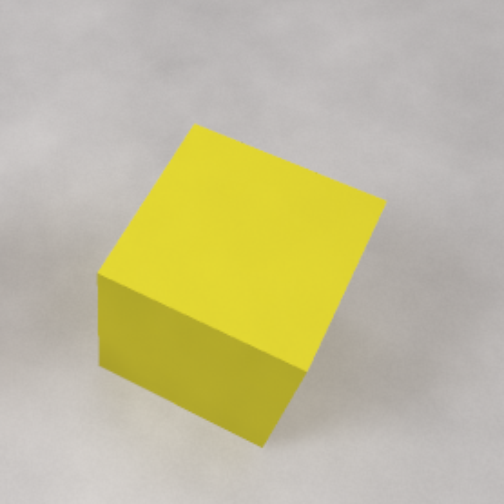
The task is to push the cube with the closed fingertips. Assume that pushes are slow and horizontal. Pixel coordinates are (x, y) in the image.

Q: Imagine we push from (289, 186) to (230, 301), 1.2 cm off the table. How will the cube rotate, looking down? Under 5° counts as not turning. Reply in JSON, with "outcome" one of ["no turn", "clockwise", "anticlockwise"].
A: {"outcome": "no turn"}
